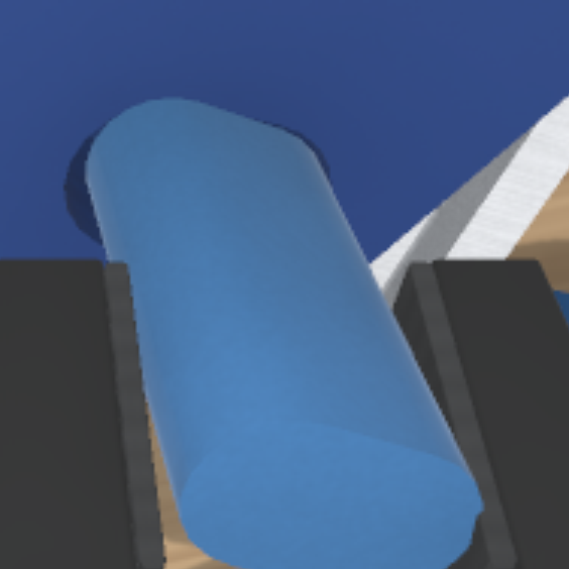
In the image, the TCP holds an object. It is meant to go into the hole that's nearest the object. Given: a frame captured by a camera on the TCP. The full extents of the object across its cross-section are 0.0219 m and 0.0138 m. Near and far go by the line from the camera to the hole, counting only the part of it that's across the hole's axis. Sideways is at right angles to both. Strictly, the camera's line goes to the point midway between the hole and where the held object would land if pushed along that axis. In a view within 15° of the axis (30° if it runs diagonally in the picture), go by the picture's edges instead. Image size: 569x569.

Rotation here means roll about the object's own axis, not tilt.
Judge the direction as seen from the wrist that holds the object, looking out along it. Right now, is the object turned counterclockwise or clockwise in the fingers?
Clockwise
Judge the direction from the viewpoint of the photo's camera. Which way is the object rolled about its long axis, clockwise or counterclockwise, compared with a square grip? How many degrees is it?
Clockwise, 23°
